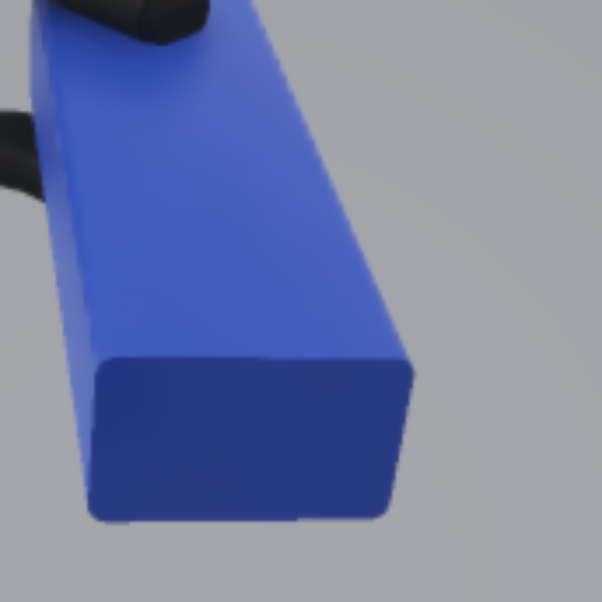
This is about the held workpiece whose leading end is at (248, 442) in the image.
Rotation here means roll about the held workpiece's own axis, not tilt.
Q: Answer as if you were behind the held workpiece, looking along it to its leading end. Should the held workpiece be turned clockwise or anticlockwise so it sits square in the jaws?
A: Anticlockwise

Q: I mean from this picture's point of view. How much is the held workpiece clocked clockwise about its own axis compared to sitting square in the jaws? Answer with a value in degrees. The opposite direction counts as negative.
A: -6

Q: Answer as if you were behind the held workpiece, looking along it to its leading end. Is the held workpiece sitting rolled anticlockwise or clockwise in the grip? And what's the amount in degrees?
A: 6° clockwise

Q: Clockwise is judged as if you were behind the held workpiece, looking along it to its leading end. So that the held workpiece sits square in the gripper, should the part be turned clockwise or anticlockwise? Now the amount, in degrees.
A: 6° anticlockwise
